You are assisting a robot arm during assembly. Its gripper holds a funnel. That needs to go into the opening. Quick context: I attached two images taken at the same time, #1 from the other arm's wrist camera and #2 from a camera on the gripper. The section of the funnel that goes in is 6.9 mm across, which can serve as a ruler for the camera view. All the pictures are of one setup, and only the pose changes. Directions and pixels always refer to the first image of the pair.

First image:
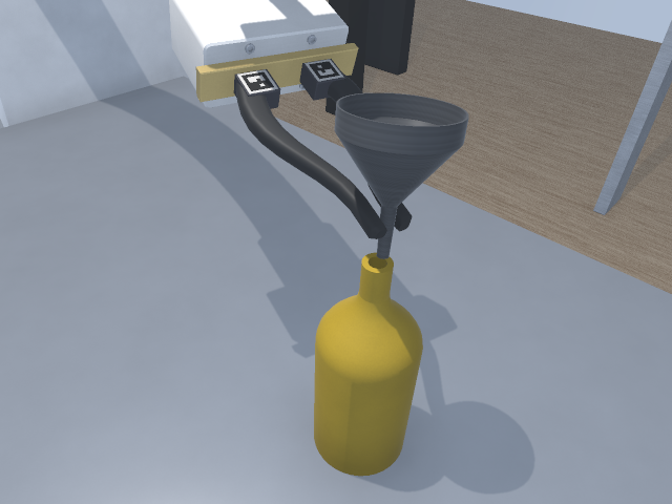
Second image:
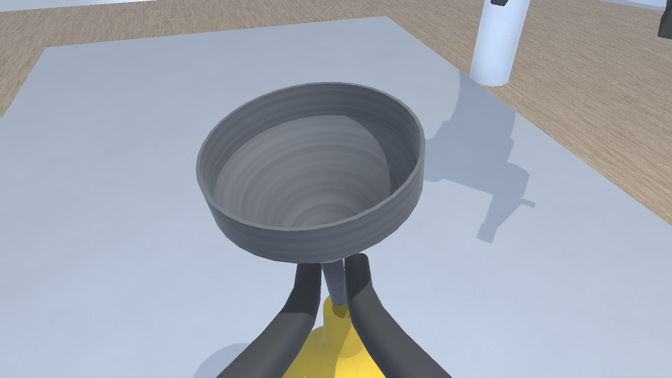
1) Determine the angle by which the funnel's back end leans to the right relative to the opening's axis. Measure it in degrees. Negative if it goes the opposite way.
0.6
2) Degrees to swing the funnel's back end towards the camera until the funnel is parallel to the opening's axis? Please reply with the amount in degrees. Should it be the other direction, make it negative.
9.3
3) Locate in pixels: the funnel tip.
(382, 255)
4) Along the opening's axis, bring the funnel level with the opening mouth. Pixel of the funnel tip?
(382, 262)
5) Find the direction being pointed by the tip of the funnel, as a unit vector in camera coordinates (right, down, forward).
[-0.06, 0.87, 0.49]

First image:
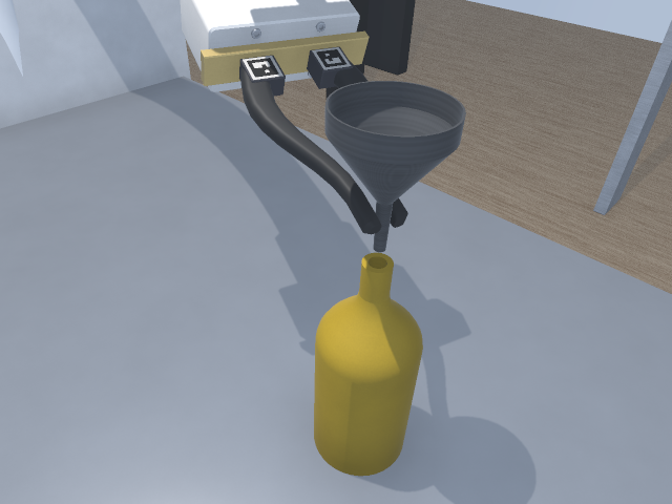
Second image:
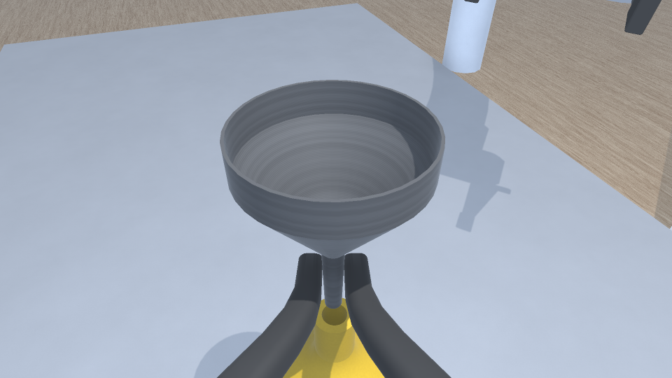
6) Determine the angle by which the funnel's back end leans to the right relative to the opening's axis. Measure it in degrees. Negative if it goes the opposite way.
-0.1
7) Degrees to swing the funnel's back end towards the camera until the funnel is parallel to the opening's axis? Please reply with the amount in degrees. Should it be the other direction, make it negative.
0.1
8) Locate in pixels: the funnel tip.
(379, 248)
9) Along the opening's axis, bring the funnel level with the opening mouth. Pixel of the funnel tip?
(378, 261)
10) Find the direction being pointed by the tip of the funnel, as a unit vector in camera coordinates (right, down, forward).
[-0.03, 0.78, 0.62]
